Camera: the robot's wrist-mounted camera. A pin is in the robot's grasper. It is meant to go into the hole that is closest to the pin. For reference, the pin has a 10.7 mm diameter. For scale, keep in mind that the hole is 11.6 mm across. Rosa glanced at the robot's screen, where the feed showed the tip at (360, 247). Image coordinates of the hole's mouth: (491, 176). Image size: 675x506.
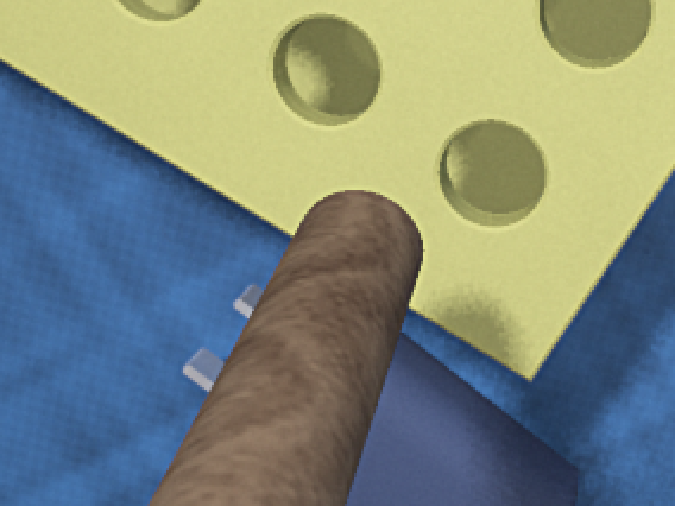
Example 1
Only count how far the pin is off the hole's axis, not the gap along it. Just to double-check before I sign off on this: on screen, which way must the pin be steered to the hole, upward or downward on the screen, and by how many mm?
Downward, 1.8 mm
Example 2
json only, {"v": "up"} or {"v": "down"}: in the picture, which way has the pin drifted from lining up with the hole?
{"v": "up"}
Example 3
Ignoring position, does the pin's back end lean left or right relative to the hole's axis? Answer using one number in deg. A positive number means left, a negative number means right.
-2.0
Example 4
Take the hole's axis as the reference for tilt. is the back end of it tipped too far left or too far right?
right
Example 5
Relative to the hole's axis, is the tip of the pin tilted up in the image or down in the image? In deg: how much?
Up, 8.5°
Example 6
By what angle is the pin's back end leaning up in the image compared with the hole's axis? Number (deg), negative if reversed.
-8.5
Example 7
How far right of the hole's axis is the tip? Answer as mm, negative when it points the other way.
-6.9
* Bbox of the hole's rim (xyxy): [438, 124, 545, 228]
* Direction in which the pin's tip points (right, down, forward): [0.04, -0.43, 0.90]
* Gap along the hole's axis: 31.3 mm
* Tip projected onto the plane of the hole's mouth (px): (428, 159)
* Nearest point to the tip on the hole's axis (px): (441, 270)
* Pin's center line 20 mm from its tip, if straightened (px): (293, 335)
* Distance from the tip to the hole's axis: 7.1 mm
